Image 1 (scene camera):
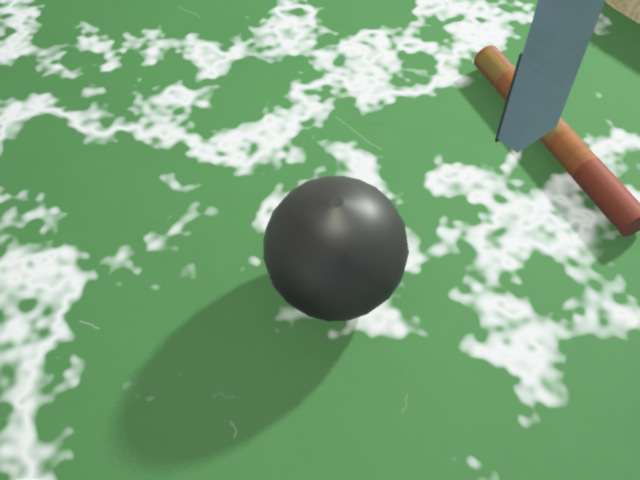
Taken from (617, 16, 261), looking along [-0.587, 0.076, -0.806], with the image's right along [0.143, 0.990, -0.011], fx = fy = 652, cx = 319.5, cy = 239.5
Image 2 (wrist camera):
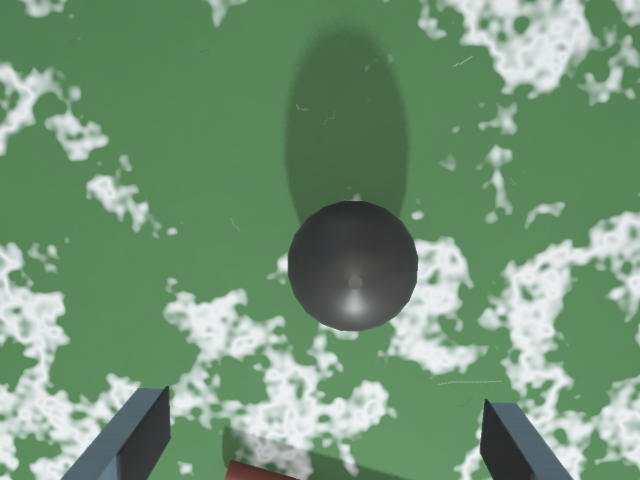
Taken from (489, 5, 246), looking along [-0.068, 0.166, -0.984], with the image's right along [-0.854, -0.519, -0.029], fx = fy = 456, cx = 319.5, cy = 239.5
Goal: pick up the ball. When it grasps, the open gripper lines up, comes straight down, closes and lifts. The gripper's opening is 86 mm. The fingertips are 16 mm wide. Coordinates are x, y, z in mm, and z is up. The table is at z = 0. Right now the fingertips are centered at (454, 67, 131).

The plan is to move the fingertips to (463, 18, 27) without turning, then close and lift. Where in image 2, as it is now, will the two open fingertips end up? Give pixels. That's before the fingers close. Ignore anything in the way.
(275, 207) and (455, 213)

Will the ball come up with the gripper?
No
